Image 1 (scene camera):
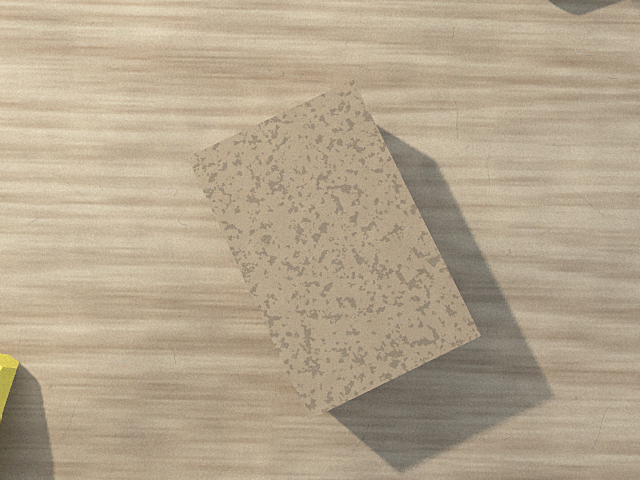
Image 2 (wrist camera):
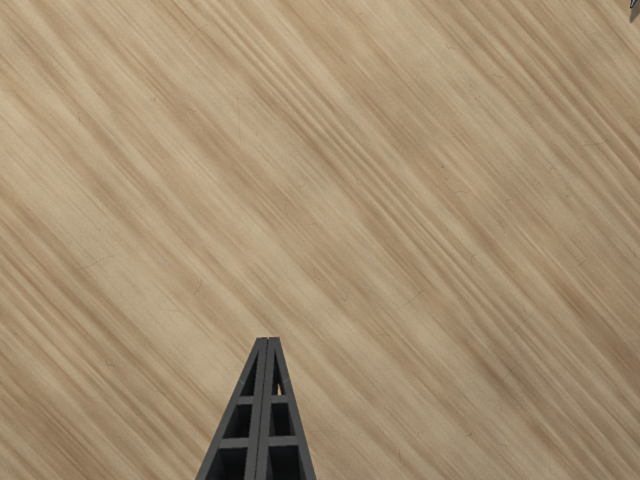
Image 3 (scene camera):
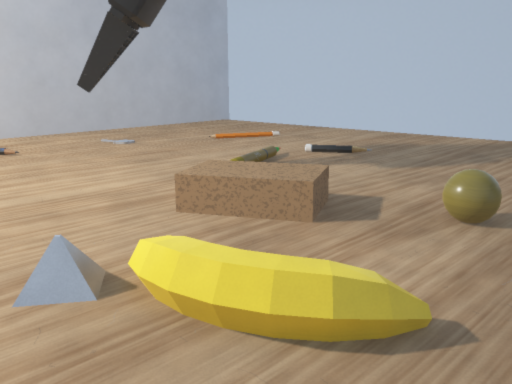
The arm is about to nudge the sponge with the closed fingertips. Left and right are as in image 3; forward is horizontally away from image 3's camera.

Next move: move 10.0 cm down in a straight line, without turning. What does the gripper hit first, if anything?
The table
